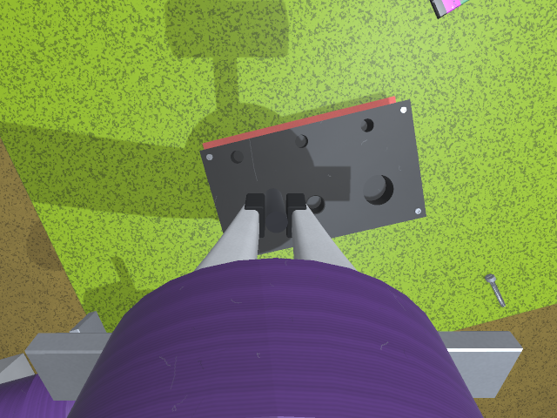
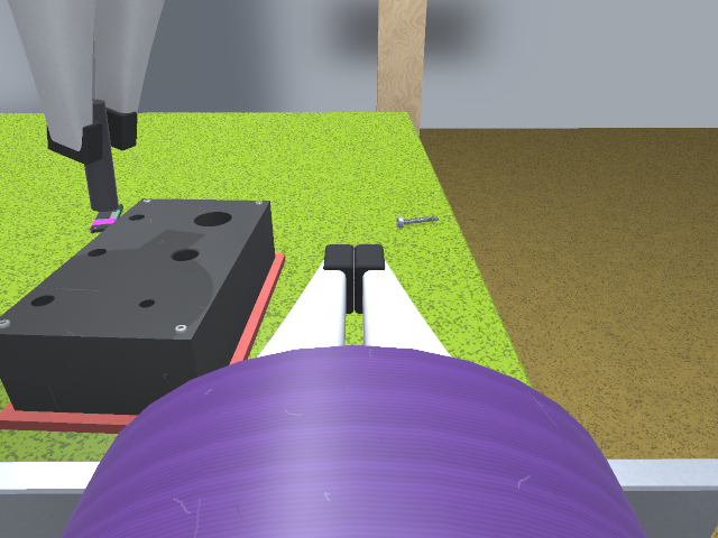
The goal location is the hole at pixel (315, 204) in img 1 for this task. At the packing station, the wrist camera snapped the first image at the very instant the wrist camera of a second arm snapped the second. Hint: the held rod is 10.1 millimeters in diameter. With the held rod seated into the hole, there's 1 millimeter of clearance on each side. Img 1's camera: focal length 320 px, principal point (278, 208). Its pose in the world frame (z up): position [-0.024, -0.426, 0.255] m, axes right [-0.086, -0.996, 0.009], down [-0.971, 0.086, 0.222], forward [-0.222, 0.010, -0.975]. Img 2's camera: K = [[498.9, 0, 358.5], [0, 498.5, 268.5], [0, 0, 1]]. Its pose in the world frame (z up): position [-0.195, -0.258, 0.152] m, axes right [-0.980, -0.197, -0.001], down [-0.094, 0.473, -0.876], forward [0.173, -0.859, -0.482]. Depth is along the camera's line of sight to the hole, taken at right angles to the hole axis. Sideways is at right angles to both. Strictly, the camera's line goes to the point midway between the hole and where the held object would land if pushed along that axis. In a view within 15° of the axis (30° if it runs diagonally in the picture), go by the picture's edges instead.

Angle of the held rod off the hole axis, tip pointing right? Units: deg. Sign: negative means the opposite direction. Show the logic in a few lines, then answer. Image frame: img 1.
Tip at (273, 196)
30 mm back along its center line: (275, 214)
If it were straight, that would be at (272, 208)
The difference has a component of 2.9 px right
At about 2.11 px/mm, that's 2.9 / 2.11 = 1.4 mm
Its back end leans asin(1.4 / 30) = 3° that way, so its tip points left
Final answer: -3
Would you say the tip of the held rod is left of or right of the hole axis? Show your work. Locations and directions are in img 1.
Tip at (273, 196), hole at (315, 204)
Gap along the axis ≈ 33.8 mm
Pushed straight in, it lands at (273, 187)
Its miss has a component of 42.2 px left
Scale that way ≈ 1.49 px/mm
Offset = 42.2 / 1.49 = 28.3 mm
Final answer: Left
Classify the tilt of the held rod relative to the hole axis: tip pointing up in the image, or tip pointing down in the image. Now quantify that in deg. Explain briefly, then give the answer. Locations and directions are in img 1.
Tip at (273, 196)
30 mm back along its center line: (275, 214)
If it were straight, that would be at (272, 208)
The difference has a component of 5.6 px down in the image
At about 2.05 px/mm, that's 5.6 / 2.05 = 2.7 mm
Its back end leans asin(2.7 / 30) = 5° that way, so its tip points up in the image
Final answer: Up, 5°
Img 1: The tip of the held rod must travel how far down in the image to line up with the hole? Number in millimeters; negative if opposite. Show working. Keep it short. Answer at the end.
Tip at (273, 196), hole at (315, 204)
Gap along the axis ≈ 33.8 mm
Pushed straight in, it lands at (273, 187)
Its miss has a component of 17.3 px up in the image
Scale that way ≈ 1.46 px/mm
Offset = 17.3 / 1.46 = 11.8 mm
Final answer: +11.8
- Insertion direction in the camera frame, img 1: [-0.01, -0.22, 0.98]
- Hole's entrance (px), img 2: (185, 254)
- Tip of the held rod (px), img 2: (105, 207)
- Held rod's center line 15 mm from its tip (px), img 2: (99, 171)
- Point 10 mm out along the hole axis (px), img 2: (181, 235)
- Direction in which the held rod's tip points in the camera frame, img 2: [-0.10, 0.88, 0.46]
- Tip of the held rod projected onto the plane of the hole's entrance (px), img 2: (124, 279)
